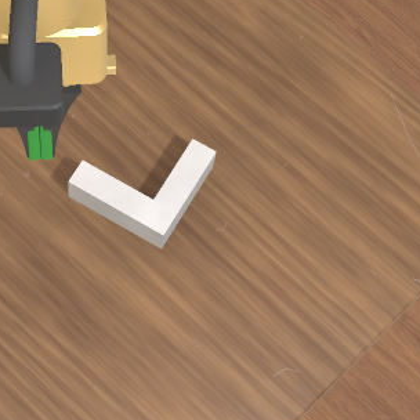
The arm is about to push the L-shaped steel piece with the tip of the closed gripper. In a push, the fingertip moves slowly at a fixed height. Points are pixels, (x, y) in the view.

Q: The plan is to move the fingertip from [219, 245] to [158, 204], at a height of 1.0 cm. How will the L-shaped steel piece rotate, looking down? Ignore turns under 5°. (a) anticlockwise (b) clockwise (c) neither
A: c
